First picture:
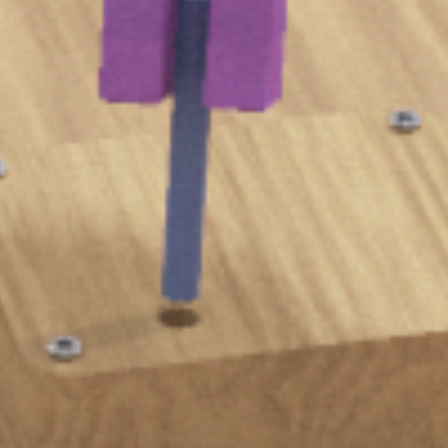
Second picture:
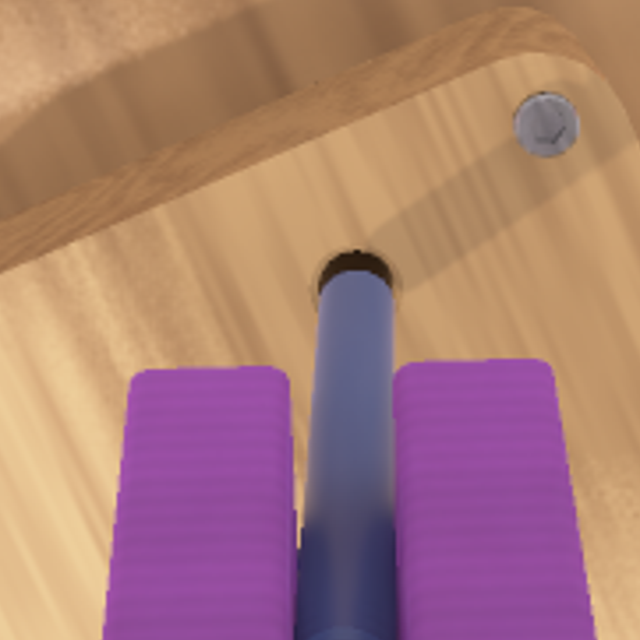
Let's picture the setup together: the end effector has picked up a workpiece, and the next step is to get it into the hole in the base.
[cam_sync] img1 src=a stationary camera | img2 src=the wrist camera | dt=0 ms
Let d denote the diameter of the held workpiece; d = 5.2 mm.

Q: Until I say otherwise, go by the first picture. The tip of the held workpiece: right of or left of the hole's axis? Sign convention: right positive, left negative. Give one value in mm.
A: 0.0
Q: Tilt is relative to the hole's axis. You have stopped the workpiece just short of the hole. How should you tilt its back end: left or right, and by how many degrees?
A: Left, 2°
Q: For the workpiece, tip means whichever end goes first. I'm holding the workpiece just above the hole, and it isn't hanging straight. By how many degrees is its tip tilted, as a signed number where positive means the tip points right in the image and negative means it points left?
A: -2°
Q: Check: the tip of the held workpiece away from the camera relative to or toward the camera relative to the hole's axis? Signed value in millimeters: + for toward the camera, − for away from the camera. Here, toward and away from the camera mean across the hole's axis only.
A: 0.0
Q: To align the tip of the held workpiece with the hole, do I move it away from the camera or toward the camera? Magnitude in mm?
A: 0.0 mm
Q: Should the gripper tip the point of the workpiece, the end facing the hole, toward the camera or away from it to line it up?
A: Away from it
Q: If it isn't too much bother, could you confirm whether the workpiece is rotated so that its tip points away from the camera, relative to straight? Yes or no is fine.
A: No
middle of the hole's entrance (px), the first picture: (179, 314)
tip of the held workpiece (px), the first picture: (180, 296)
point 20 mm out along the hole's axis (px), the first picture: (183, 186)
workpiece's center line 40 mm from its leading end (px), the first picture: (196, 16)
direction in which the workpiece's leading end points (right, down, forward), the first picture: [-0.03, 0.85, 0.52]
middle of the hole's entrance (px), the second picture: (356, 289)
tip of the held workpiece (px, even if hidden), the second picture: (356, 301)
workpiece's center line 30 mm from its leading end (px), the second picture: (348, 532)
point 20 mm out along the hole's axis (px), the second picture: (354, 384)
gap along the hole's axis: 2.9 mm
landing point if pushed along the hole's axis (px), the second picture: (356, 289)
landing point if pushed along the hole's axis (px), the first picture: (179, 314)
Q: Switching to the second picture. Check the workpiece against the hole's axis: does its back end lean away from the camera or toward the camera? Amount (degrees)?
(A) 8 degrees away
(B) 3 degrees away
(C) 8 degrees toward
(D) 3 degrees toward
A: A
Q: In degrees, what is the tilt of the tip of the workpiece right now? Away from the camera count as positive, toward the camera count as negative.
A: -8°
